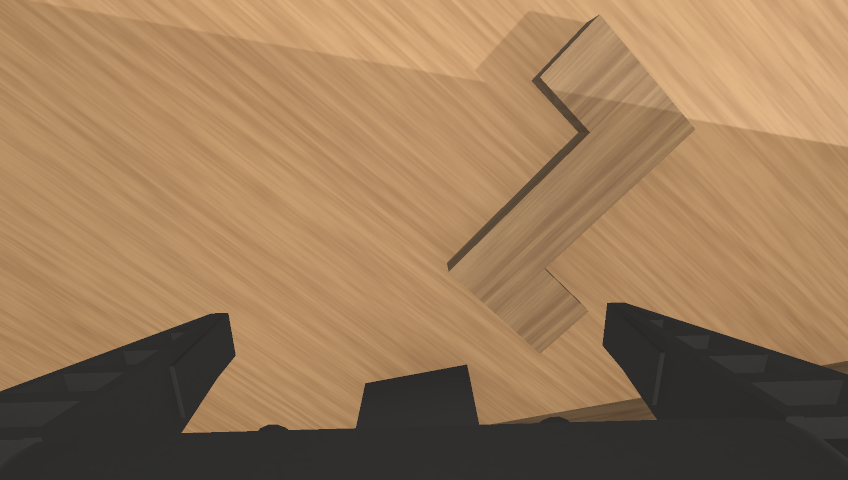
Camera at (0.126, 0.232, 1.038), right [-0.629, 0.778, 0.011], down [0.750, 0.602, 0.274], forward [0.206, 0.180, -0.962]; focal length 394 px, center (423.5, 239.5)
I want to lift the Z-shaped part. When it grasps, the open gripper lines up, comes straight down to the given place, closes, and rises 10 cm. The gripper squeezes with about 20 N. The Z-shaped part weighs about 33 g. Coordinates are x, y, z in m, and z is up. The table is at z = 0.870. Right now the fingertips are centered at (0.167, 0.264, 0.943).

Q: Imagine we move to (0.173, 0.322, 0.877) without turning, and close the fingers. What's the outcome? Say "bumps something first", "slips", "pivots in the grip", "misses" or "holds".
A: slips
